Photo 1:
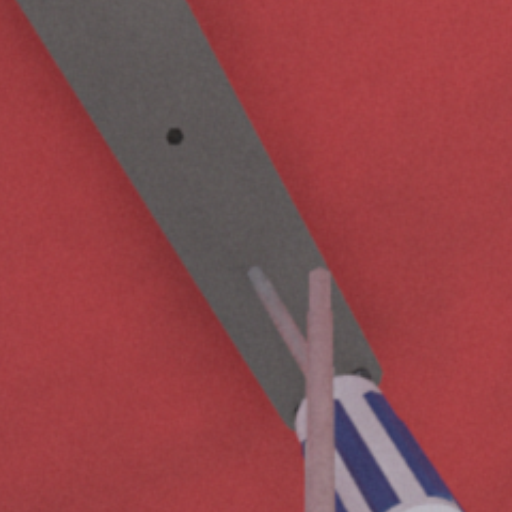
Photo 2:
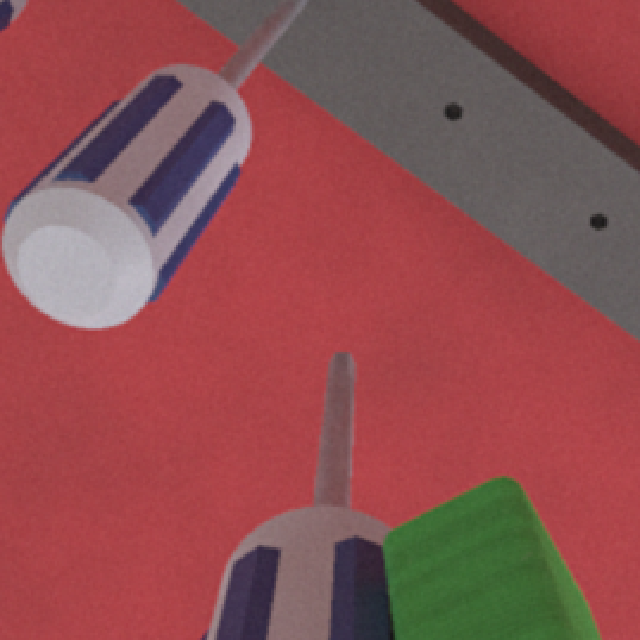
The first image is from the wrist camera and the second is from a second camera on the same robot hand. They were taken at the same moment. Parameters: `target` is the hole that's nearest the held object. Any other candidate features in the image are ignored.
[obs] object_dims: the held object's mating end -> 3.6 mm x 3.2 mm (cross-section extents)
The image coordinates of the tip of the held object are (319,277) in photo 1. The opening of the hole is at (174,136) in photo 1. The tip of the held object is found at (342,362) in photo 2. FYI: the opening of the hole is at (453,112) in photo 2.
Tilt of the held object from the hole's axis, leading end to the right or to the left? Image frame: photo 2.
Left
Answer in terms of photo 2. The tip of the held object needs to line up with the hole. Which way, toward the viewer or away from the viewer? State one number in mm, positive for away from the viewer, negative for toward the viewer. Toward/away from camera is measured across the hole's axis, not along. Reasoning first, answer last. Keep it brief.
Photo 2: leading end at (342,362), hole at (453,112)
Photo 1: leading end at (319,277), hole at (174,136)
Let g be the gap along the axis, d the offset away from photo 2's camera, and s the offset to the right in photo 2
s ≈ -2.6 mm
In photo 2 it looks 36.0 mm out along the axis: 0.36 g + 0.93 d + 0.01 s = 36.0
In photo 1 it looks 27.3 mm out along the axis: 0.33 g - 0.27 d - 0.9 s = 27.3
Solving: g = 81.5 mm, d = 7.2 mm
Answer: -7.2
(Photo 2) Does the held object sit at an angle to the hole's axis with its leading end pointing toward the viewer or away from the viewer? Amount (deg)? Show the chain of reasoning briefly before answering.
If it were straight, the held object would be seen about 33° from end-on
It's seen about 16° from end-on
Its tail end leans 33 - 16 = 17° toward the viewer, so its leading end points away from the viewer
Answer: 17° away
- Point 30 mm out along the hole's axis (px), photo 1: (205,187)
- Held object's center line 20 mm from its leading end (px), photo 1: (319,357)
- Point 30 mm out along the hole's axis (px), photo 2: (430,175)
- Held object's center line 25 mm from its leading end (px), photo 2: (337,423)
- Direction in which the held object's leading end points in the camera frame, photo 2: [-0.03, -0.28, 0.96]
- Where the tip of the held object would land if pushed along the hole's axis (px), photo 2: (427,142)
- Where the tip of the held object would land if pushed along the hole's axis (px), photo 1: (208,117)
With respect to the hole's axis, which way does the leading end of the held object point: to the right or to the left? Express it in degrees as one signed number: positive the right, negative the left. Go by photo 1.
16
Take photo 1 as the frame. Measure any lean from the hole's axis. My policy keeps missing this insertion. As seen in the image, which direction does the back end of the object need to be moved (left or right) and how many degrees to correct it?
Right, 16 degrees
